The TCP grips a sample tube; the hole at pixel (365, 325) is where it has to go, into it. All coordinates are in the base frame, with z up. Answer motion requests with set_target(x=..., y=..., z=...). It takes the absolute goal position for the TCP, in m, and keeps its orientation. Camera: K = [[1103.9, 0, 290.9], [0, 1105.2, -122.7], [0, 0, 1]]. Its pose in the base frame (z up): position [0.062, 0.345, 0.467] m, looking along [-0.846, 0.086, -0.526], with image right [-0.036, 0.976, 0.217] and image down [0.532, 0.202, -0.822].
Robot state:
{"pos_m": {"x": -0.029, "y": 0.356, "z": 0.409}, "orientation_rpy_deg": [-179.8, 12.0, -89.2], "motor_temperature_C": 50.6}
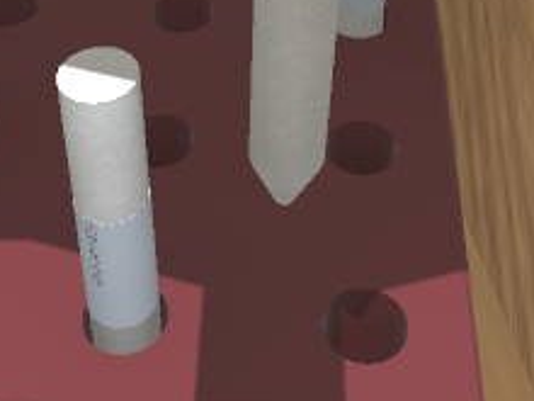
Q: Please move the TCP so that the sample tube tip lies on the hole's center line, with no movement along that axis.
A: set_target(x=-0.026, y=0.367, z=0.411)
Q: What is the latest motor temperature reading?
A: 50.6 C
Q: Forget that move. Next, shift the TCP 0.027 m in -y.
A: set_target(x=-0.029, y=0.329, z=0.409)
